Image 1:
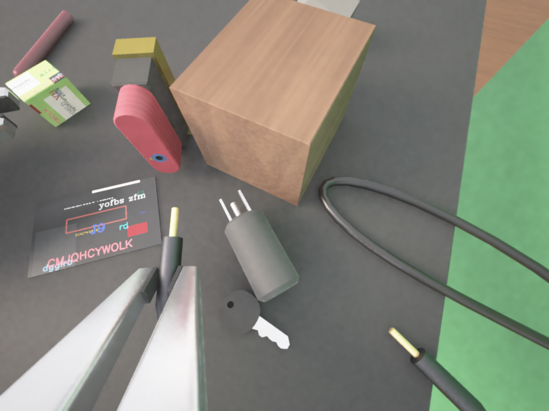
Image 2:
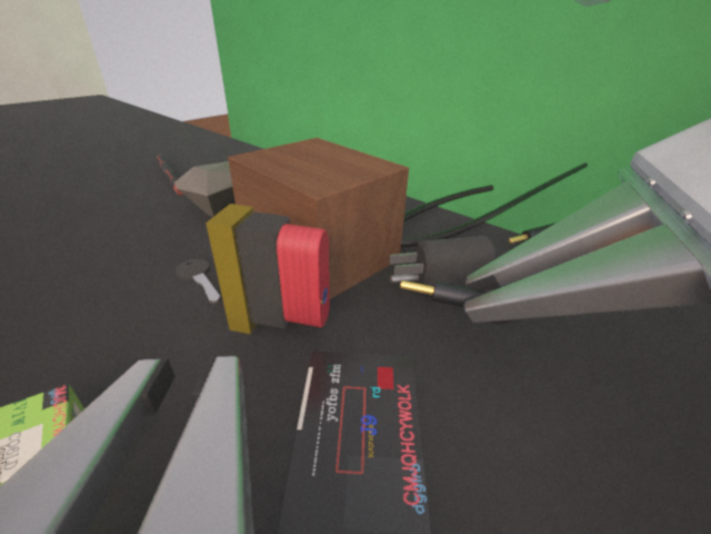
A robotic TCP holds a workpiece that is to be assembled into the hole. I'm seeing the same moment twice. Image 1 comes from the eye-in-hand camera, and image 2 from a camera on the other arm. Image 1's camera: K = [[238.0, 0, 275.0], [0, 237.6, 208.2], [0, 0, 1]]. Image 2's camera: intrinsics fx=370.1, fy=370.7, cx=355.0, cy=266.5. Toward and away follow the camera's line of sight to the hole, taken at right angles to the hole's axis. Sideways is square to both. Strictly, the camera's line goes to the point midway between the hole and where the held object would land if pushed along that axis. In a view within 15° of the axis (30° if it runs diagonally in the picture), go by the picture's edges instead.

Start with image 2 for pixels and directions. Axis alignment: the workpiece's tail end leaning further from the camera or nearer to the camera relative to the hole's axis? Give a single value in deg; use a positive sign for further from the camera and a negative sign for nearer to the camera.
0

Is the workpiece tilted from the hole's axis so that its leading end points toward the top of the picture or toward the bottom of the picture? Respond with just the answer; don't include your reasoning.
up

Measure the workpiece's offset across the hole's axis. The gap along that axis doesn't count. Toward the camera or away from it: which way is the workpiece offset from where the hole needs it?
Away

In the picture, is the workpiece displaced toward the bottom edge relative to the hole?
No
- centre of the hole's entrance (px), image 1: (159, 158)
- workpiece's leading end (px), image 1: (175, 207)
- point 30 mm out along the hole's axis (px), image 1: (154, 199)
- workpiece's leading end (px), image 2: (400, 284)
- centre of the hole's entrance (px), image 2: (324, 295)
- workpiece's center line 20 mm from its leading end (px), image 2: (437, 291)
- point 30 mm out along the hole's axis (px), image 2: (380, 305)
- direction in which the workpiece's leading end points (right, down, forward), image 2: [-0.96, -0.20, 0.18]
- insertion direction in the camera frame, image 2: [-0.97, -0.15, 0.18]
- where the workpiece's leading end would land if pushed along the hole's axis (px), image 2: (332, 273)
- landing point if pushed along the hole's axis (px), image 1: (180, 152)
